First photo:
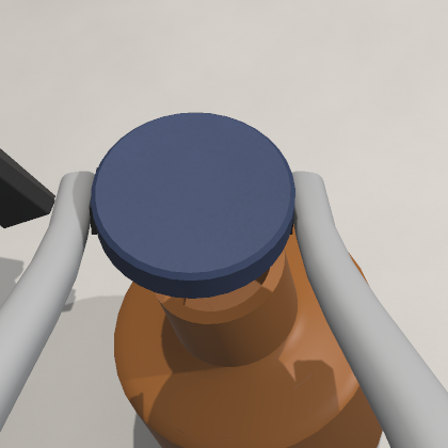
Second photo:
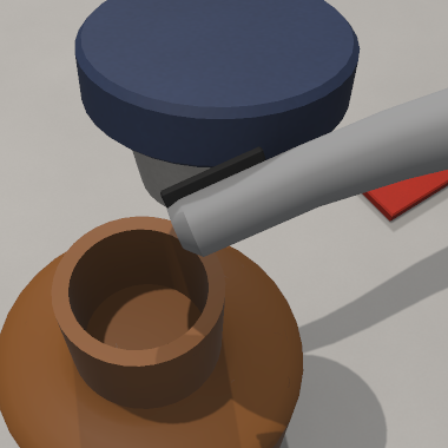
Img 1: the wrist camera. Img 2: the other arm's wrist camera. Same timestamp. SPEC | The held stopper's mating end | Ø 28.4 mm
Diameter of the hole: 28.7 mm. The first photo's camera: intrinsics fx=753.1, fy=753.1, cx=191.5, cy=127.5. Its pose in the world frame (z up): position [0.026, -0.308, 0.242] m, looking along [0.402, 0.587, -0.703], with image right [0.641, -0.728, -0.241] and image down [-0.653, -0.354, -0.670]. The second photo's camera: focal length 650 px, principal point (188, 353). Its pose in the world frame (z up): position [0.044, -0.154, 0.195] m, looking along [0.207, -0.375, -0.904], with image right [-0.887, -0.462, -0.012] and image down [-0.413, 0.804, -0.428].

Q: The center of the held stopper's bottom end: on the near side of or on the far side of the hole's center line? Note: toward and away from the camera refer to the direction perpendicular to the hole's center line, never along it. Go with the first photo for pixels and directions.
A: Near side

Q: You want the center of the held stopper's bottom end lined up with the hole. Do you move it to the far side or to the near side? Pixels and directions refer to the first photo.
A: Far side

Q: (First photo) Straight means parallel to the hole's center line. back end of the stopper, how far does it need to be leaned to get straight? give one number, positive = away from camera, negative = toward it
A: +7°

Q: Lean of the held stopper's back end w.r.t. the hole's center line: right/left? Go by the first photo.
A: Right

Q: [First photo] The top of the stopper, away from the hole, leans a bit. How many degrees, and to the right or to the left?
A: 10° to the right

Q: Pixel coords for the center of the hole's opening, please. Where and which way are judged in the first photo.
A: (216, 261)

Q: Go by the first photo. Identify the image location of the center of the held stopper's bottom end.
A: (196, 248)

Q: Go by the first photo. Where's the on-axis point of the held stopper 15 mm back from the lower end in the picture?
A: (193, 210)

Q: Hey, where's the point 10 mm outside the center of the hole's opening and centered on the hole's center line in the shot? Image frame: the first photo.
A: (207, 239)

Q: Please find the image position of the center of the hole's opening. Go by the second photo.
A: (138, 287)

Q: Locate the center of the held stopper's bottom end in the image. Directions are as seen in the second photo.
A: (212, 171)

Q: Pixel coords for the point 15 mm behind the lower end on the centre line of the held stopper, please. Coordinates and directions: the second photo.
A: (214, 87)

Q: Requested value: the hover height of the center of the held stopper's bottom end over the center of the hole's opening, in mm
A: 28.5

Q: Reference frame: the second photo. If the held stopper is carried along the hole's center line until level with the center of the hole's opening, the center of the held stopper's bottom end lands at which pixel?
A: (209, 265)

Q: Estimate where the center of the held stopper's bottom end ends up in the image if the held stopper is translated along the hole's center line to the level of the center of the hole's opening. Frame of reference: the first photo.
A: (223, 313)

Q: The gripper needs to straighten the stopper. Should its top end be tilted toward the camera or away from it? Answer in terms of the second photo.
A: toward
